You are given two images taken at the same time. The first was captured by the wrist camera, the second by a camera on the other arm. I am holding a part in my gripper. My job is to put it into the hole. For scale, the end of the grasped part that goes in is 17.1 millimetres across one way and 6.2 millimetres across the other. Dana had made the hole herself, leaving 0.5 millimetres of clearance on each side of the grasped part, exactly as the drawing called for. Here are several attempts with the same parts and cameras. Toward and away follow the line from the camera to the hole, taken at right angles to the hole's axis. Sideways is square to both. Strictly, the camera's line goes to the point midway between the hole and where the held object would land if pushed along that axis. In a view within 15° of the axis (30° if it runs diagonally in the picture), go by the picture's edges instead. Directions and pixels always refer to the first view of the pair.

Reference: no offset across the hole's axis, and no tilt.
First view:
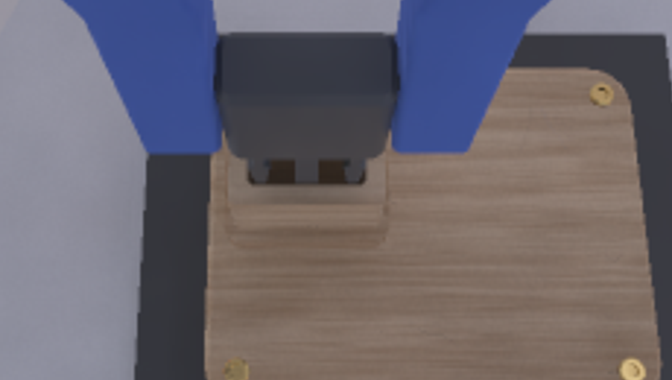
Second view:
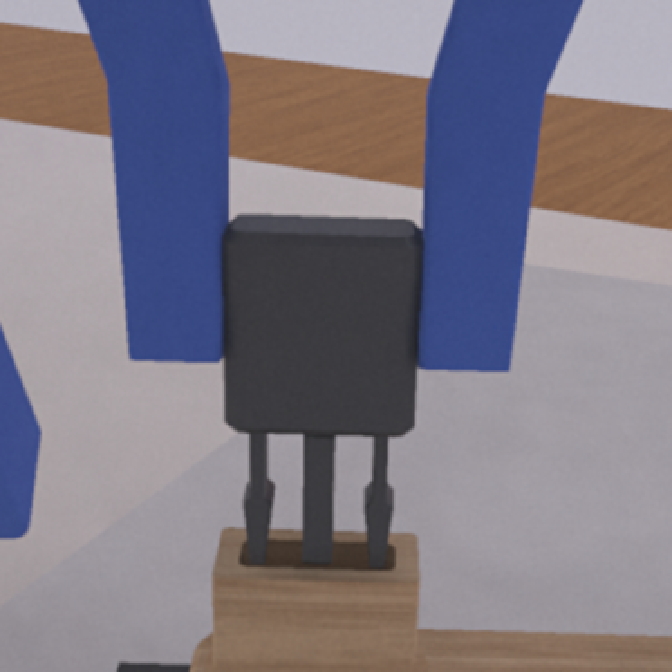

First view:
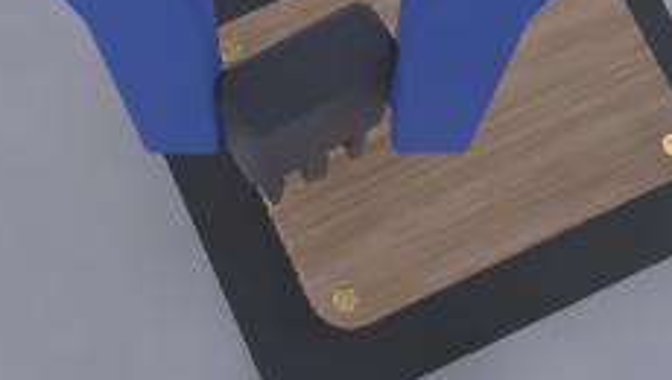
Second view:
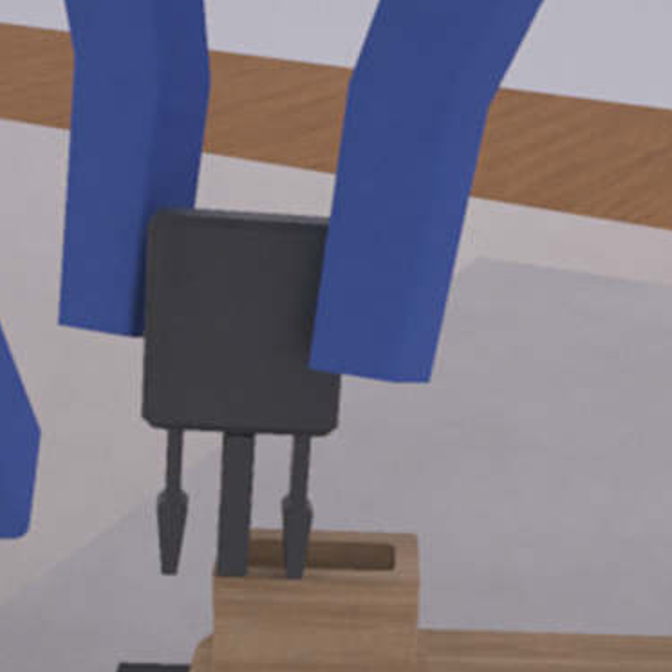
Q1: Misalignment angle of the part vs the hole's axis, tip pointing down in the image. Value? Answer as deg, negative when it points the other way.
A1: 9
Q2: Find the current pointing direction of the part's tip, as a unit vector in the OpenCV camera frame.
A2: [0.00, 0.34, 0.94]

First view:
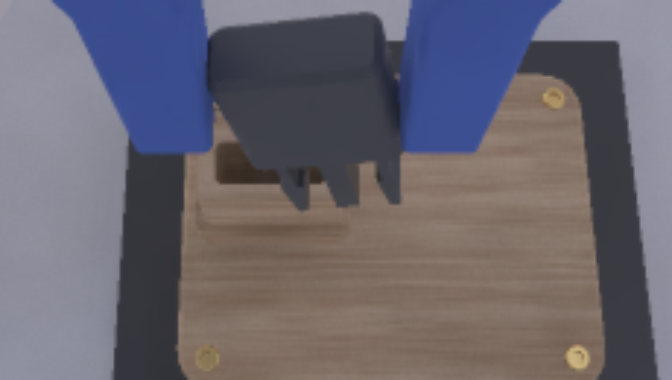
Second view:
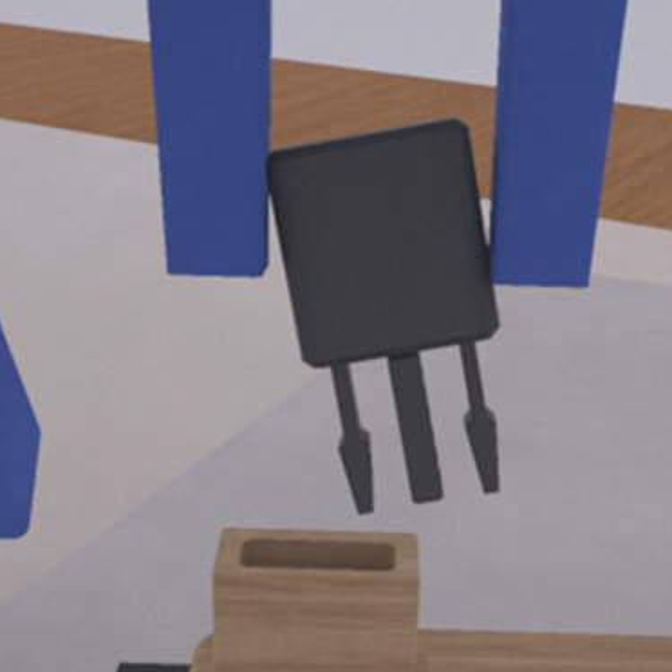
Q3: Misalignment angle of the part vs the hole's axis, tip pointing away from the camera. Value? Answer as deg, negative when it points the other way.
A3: -10
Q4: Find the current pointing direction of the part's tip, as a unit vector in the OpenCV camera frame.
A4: [0.21, 0.49, 0.85]

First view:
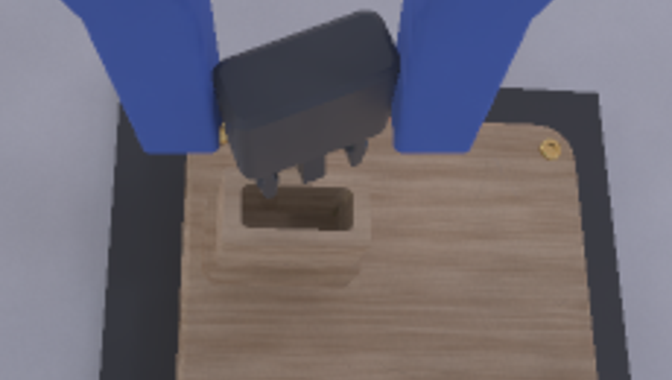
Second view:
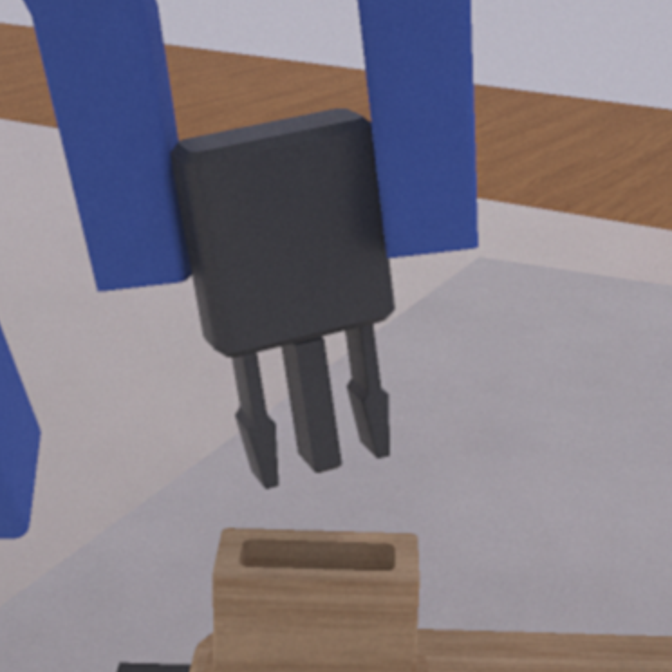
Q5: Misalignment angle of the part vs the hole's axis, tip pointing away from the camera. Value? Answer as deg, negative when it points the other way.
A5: 5
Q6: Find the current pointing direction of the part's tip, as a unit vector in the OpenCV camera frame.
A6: [0.00, 0.34, 0.94]

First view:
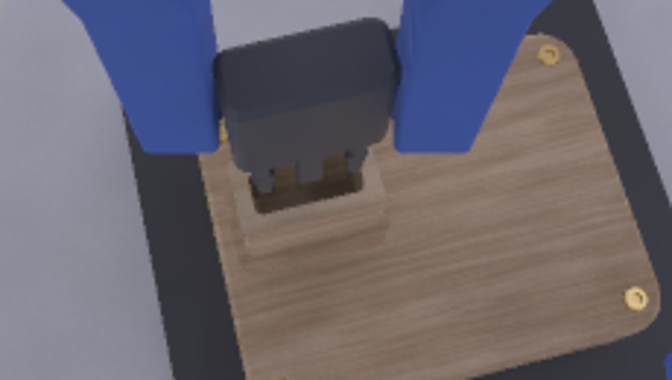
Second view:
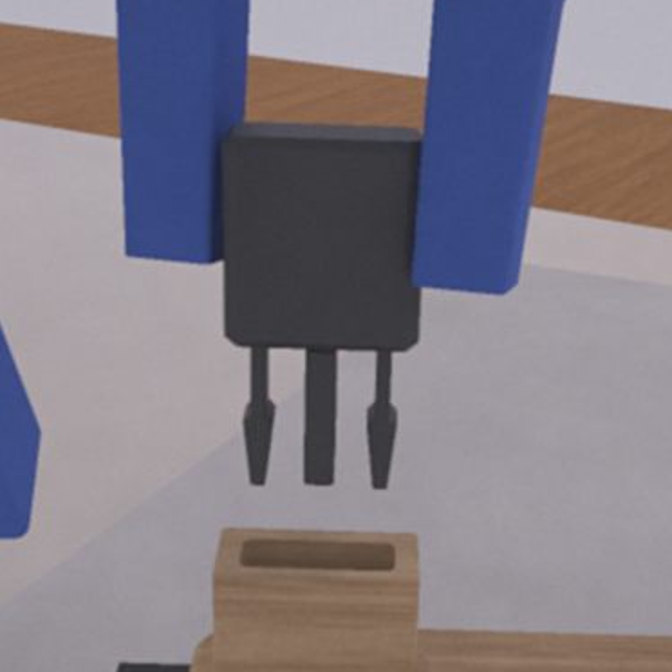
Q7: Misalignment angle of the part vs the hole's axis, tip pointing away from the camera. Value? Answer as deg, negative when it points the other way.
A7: 0
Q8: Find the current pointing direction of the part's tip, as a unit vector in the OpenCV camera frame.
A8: [0.00, 0.34, 0.94]

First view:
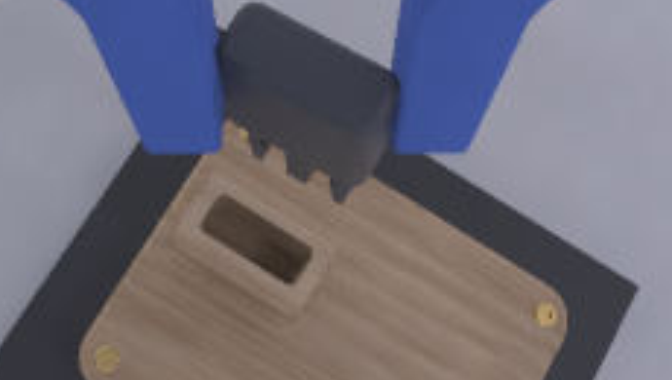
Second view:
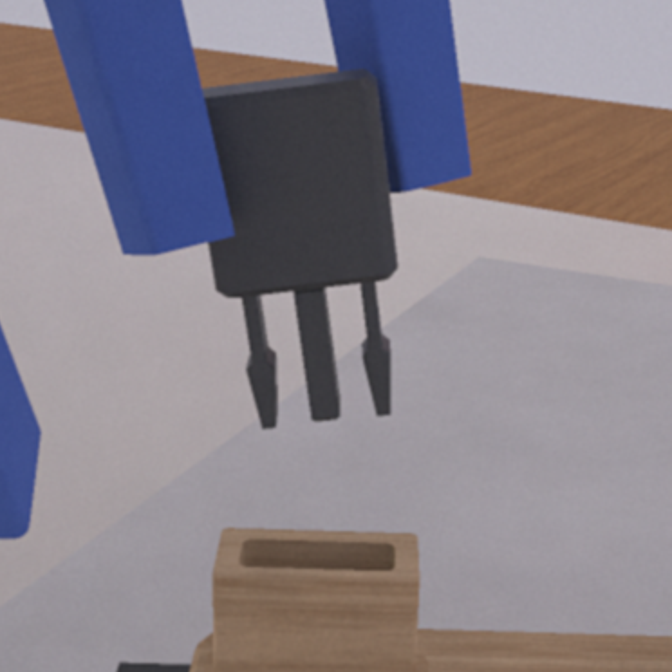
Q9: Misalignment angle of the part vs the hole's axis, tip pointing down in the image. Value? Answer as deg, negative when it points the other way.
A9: 5
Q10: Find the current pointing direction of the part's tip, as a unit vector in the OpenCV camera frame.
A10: [0.00, 0.34, 0.94]
